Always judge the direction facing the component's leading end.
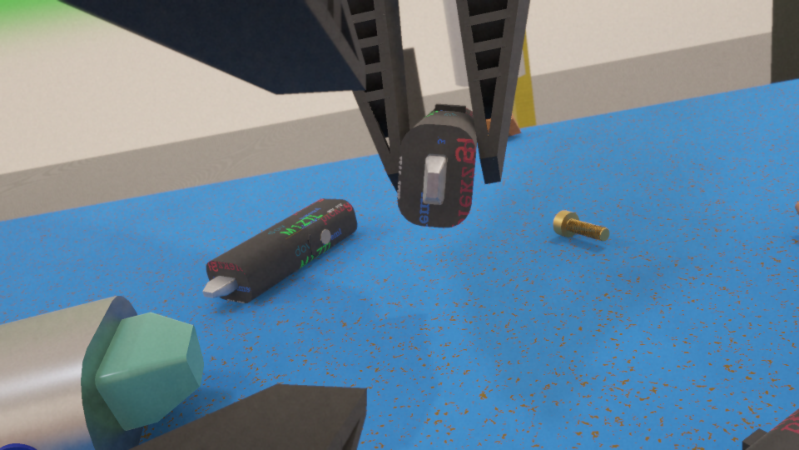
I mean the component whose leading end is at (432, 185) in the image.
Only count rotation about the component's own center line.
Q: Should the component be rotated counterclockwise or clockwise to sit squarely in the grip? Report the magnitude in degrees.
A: 14 degrees counterclockwise
